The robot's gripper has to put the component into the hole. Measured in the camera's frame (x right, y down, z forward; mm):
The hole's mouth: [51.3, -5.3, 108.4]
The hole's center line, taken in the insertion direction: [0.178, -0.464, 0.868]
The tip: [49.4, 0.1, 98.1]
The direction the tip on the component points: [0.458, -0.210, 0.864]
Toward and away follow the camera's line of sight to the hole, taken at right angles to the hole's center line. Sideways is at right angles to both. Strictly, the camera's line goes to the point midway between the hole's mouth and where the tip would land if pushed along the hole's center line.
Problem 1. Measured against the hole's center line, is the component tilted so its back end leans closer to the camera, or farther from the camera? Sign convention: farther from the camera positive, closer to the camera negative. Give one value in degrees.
-21
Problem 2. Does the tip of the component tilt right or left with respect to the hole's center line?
Right
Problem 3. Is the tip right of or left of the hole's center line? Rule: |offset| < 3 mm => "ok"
ok
